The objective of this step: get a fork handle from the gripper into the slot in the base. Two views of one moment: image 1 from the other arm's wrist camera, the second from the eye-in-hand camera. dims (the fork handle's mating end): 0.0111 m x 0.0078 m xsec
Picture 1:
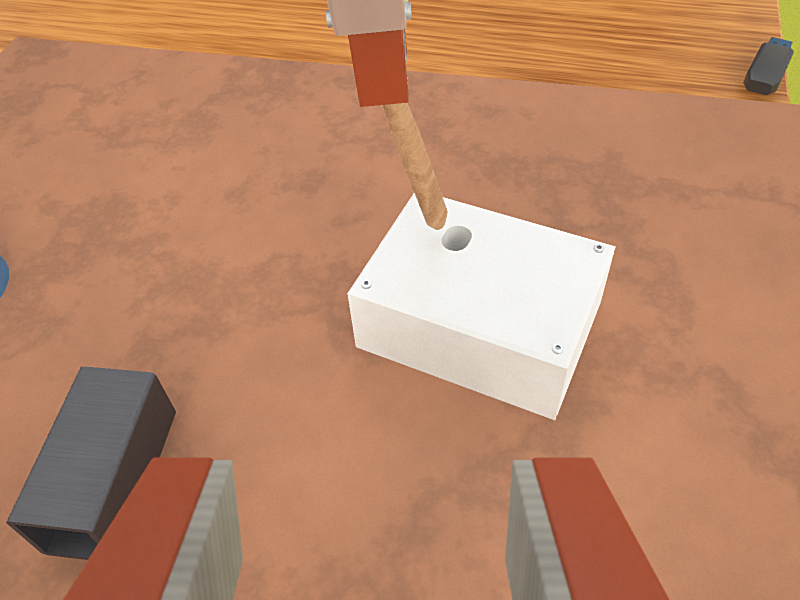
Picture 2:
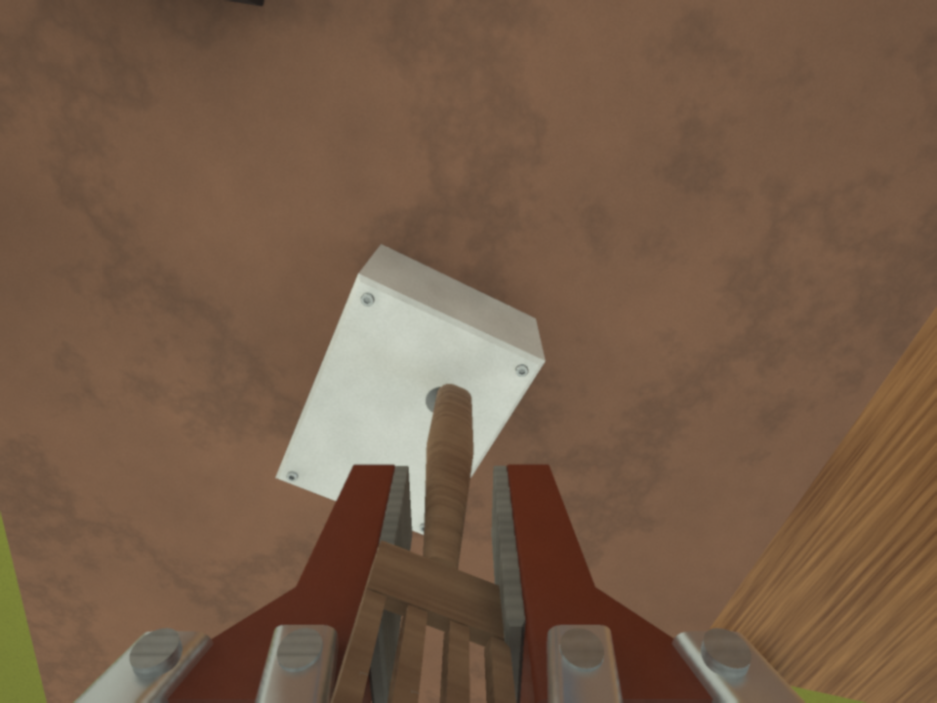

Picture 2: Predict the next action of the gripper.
Tilt the fork handle's rear end 15.2° farther from the camera, pivoting on its leading end. Turn it 3.1° clockwise, as seen from its rear end. Move the fork handle 2.2 mm left and 7.1 mm farther from the camera. Then guide it straight in.
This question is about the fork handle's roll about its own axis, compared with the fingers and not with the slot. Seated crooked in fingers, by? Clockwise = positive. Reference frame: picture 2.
+23.3°
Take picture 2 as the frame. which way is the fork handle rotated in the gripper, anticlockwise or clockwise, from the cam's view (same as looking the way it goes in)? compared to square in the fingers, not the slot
clockwise
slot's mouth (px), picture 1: [456, 238]
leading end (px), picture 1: [439, 224]
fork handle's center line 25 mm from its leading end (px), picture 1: [422, 177]
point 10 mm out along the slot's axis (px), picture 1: [457, 220]
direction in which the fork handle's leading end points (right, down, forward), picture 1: [0.31, 0.63, 0.71]
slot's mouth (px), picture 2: [446, 403]
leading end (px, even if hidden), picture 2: [454, 394]
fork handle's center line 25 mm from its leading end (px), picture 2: [452, 420]
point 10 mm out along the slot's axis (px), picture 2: [444, 420]
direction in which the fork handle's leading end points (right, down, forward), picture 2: [0.00, -0.20, 0.98]
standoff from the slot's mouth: 5.4 mm
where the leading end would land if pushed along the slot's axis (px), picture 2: [455, 385]
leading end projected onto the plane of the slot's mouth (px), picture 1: [439, 233]
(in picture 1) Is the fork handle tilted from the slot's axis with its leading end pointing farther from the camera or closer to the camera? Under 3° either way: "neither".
neither
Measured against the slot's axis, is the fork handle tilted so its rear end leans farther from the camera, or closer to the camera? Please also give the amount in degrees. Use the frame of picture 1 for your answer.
1.2° farther
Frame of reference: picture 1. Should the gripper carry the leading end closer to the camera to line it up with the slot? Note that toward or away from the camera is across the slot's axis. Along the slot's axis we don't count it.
yes
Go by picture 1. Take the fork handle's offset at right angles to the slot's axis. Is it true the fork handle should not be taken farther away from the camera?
Yes
